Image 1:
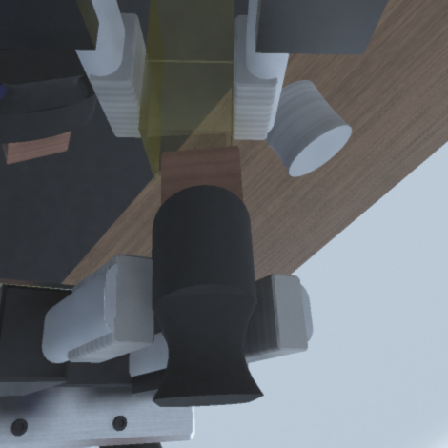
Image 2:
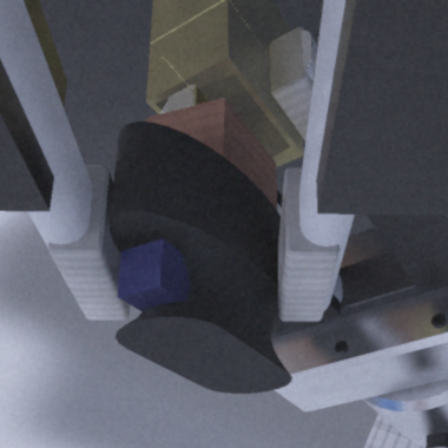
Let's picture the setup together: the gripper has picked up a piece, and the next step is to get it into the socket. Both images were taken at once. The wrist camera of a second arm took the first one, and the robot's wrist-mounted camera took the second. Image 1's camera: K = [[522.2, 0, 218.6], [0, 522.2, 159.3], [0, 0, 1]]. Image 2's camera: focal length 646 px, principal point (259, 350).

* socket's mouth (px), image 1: (189, 158)
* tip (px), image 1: (199, 172)
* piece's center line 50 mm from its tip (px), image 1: (206, 393)
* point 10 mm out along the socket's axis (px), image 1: (187, 196)
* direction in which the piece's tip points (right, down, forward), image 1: [-0.05, -0.89, 0.46]
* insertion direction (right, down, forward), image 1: [0.02, -0.92, 0.40]
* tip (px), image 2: (217, 142)
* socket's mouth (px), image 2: (229, 130)
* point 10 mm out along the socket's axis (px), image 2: (229, 164)
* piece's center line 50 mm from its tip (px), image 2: (211, 353)
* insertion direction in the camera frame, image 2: [-0.03, -0.90, 0.44]
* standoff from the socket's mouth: 3 mm
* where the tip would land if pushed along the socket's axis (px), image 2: (217, 131)
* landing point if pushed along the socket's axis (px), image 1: (199, 160)

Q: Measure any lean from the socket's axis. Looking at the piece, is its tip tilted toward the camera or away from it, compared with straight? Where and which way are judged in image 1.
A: away

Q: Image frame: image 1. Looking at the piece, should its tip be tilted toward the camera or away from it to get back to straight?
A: toward

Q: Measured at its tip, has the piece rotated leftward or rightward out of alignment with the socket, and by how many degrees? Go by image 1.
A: Leftward, 4°

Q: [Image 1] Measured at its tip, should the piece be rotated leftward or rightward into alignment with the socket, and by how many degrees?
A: Rightward, 4°

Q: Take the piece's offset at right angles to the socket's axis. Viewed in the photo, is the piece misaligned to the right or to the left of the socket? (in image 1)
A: Right

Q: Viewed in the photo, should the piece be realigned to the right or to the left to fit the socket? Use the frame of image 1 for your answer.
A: Left

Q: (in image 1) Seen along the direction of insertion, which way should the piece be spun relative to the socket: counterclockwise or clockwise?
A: It should be spun counterclockwise.

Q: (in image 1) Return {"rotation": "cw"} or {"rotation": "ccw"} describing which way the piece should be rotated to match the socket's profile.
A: {"rotation": "ccw"}

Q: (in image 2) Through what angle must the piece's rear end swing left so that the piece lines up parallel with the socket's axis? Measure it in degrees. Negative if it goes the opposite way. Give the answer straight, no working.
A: -1
